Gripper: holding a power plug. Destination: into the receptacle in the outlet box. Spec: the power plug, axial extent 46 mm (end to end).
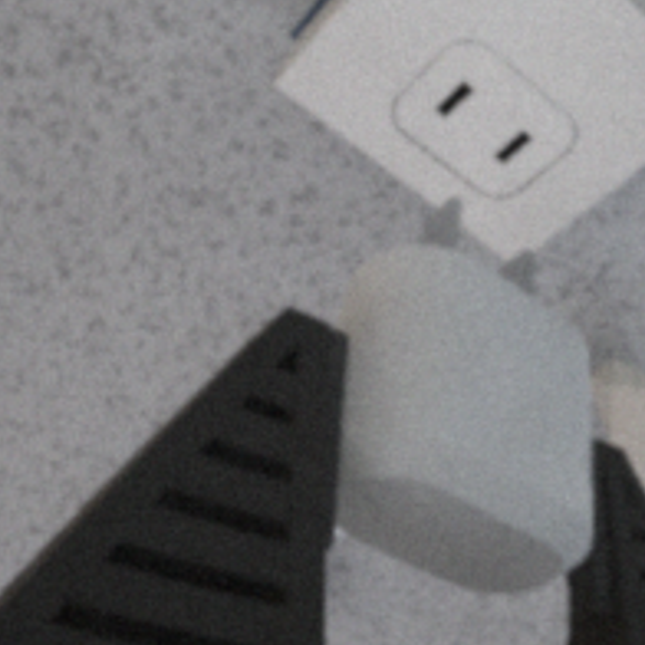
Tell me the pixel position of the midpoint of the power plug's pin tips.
[479, 235]

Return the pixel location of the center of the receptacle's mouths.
[484, 123]

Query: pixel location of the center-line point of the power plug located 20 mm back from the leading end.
[468, 346]

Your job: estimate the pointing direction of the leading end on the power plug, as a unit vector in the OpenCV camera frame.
[0.08, -0.69, 0.72]

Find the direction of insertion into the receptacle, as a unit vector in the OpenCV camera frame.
[0.08, -0.67, 0.74]

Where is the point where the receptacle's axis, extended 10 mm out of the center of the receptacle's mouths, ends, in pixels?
[479, 157]

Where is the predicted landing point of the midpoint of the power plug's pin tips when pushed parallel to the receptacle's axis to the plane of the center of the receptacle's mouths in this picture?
[492, 124]

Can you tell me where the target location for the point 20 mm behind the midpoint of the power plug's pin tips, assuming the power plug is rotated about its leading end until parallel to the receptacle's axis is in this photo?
[467, 342]

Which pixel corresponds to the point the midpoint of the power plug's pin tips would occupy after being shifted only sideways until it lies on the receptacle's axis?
[470, 235]

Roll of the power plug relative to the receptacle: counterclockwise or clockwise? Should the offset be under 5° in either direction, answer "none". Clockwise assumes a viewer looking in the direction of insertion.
none

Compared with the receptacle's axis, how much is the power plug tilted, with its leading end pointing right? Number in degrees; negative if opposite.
0

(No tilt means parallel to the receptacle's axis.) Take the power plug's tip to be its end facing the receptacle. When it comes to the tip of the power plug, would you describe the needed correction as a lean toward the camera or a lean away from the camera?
Away

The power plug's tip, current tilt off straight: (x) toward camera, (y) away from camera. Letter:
x
